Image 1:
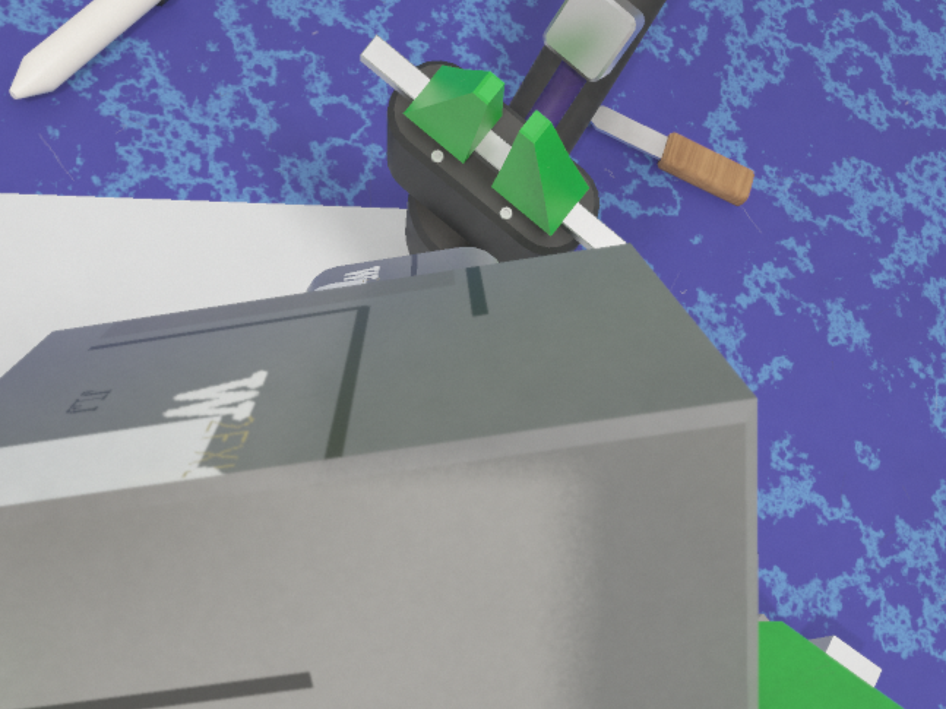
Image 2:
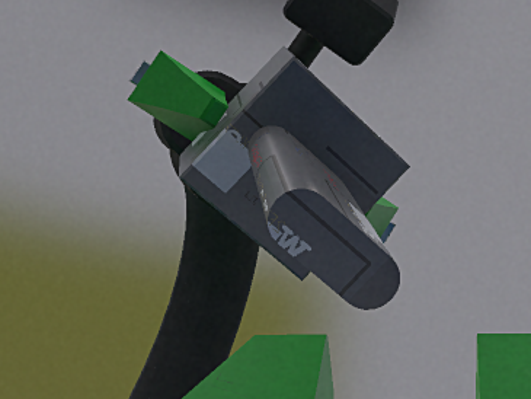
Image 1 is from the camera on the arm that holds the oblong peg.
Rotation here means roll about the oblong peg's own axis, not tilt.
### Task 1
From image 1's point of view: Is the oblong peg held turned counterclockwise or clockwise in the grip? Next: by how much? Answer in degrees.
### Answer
9° counterclockwise
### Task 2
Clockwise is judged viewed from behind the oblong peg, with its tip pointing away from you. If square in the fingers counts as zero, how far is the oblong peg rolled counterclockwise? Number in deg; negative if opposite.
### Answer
9
